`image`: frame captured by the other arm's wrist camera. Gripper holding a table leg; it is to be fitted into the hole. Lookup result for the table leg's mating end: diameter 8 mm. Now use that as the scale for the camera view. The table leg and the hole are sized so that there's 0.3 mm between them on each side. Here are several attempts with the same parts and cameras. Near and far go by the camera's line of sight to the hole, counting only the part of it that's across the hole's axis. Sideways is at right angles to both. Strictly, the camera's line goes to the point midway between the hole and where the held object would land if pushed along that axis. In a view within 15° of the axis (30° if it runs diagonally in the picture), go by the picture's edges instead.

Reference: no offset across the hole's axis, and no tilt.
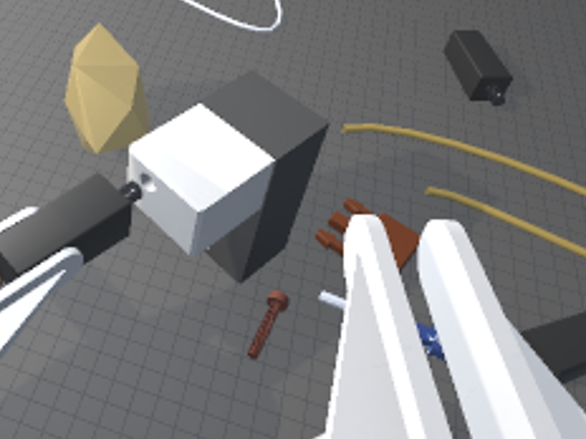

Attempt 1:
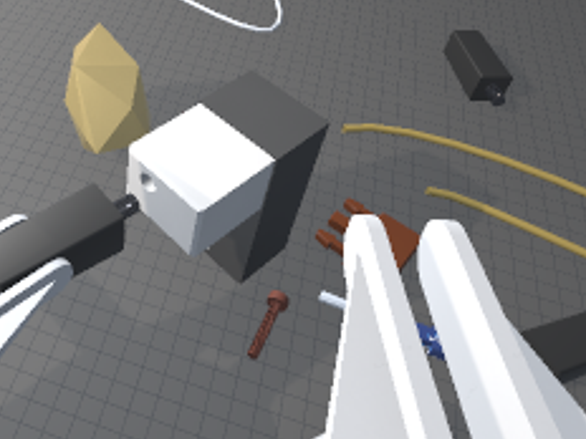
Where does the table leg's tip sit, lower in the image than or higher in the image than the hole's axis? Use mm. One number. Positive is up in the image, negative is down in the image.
-4

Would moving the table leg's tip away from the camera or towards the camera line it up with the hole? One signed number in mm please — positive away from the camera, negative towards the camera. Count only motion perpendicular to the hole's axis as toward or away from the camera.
6
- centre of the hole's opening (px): [147, 182]
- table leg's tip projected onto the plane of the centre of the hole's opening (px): [158, 186]
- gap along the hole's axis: 12 mm

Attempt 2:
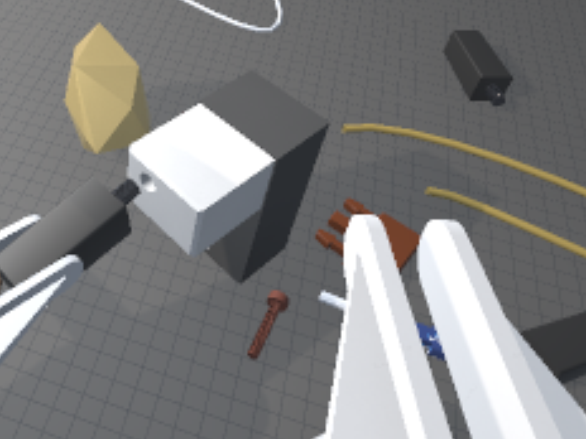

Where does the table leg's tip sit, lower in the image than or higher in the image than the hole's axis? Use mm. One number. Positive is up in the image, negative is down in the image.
1

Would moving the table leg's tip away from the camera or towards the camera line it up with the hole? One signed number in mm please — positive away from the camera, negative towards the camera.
-2
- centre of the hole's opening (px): [147, 182]
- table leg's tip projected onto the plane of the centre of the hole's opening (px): [143, 180]
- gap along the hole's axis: 5 mm

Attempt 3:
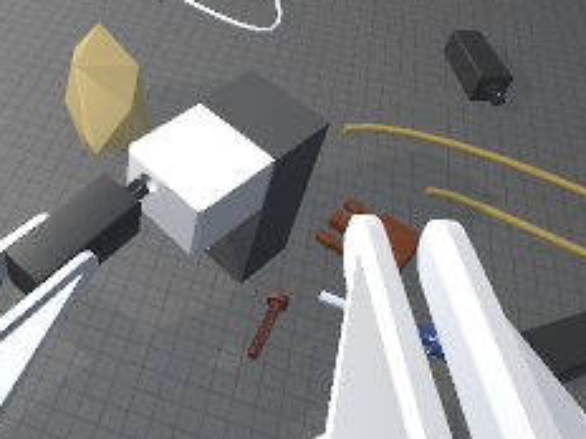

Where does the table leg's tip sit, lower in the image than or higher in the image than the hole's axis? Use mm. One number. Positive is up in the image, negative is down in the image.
0
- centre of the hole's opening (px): [147, 182]
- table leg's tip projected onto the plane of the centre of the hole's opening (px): [147, 182]
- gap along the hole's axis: 3 mm

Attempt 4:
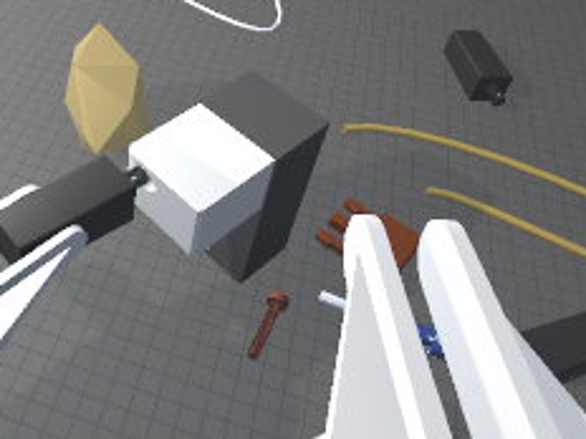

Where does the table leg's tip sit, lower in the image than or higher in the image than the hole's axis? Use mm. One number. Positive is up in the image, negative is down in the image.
4

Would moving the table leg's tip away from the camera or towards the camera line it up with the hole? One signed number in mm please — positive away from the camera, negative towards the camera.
4
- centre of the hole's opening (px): [147, 182]
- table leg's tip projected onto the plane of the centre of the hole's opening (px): [146, 172]
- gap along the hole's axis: 2 mm

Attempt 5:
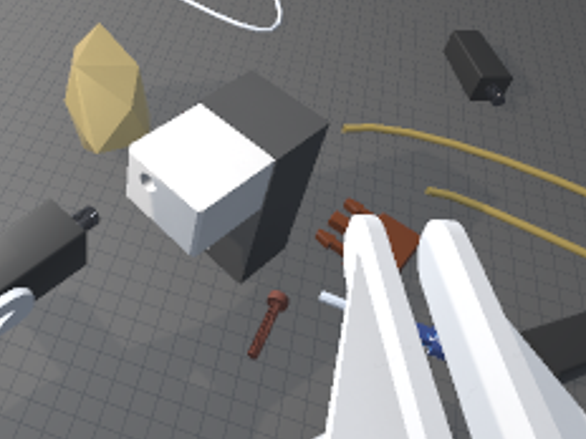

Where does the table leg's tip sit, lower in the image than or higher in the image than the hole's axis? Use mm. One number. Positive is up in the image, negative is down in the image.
1

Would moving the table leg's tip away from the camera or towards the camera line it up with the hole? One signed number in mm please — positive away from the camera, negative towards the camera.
6
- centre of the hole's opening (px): [147, 182]
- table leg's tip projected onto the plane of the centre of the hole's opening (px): [152, 176]
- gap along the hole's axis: 29 mm

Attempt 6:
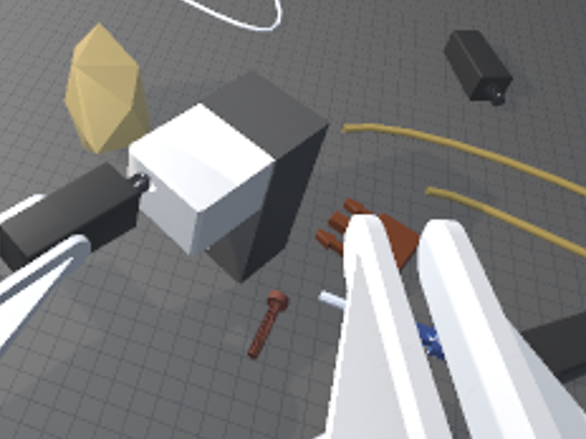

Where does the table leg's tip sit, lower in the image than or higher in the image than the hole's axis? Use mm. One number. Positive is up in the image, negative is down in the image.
1

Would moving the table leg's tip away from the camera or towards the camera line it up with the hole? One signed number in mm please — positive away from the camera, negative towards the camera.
3
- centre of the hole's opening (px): [147, 182]
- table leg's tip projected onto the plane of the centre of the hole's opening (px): [148, 178]
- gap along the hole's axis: 3 mm
